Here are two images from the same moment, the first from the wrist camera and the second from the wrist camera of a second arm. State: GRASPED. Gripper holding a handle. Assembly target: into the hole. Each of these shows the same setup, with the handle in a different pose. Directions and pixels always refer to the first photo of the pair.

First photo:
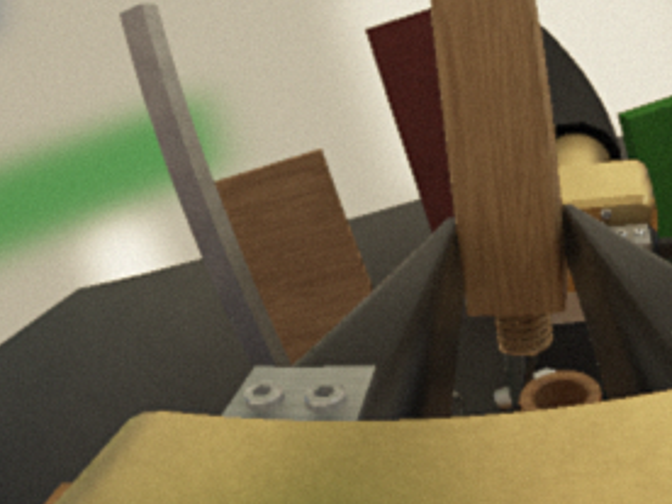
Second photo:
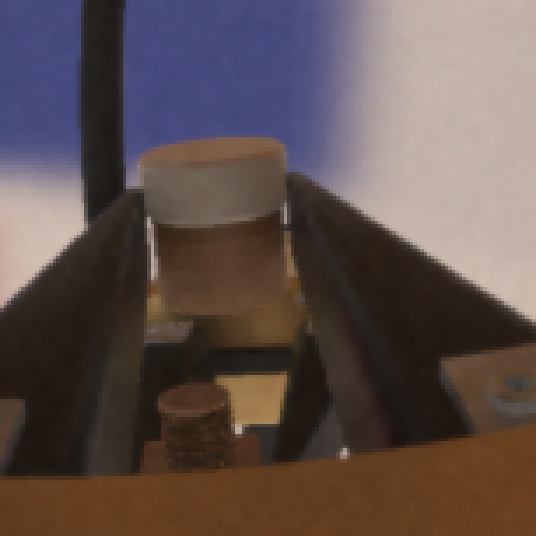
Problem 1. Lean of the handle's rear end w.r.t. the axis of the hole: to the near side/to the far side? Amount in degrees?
Far side, 3 degrees
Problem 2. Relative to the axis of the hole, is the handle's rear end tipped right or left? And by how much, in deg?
Right, 1 degree

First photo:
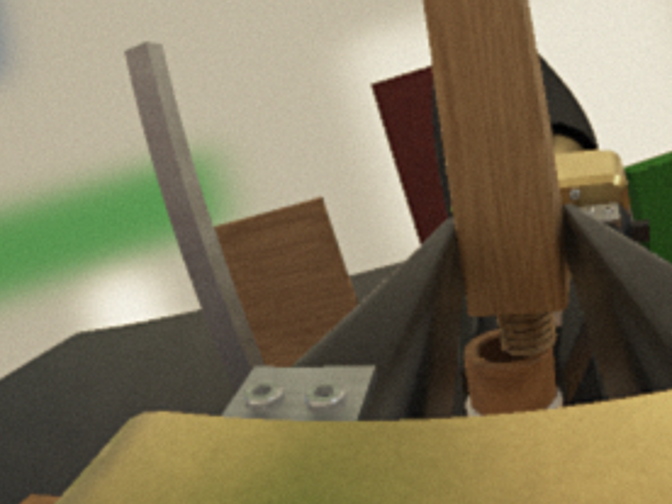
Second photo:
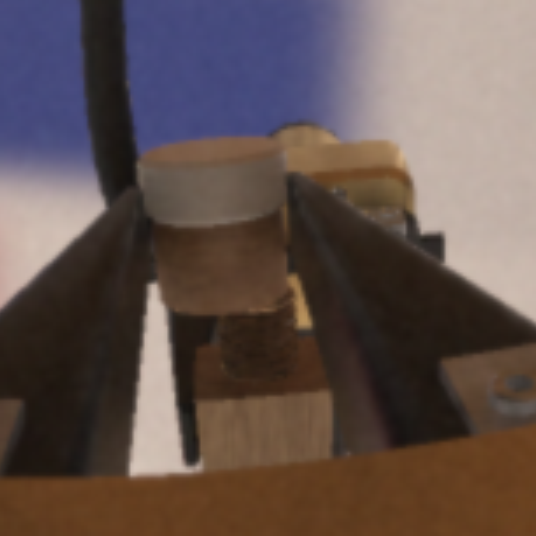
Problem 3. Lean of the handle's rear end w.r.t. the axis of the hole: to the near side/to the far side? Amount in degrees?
Near side, 1 degree
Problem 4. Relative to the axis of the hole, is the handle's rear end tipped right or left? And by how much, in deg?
Left, 1 degree

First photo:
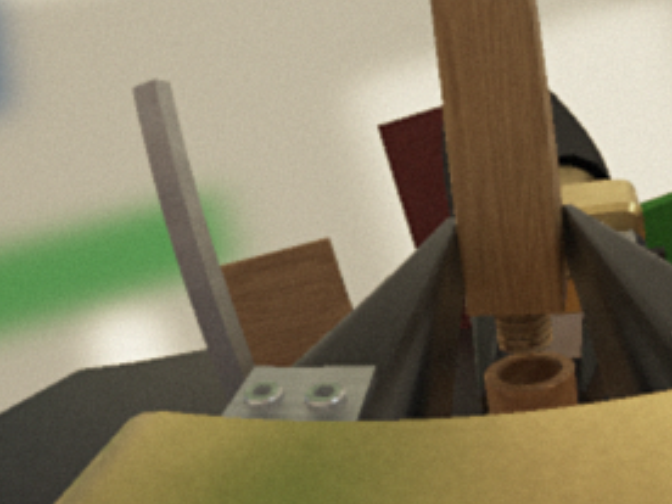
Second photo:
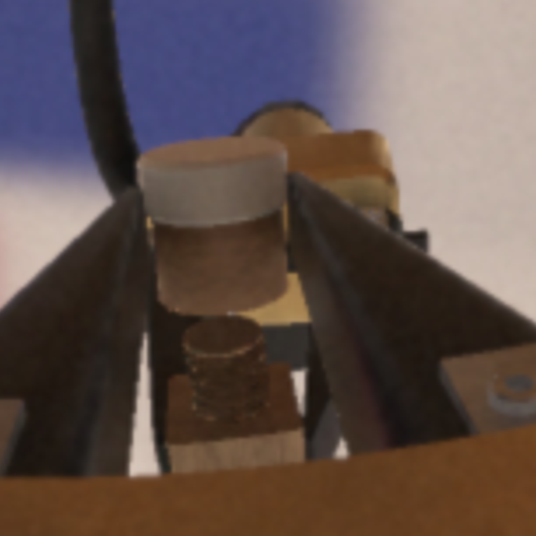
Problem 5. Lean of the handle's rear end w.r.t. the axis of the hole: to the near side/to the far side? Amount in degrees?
Near side, 7 degrees
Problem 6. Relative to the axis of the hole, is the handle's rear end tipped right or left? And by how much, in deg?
Right, 1 degree
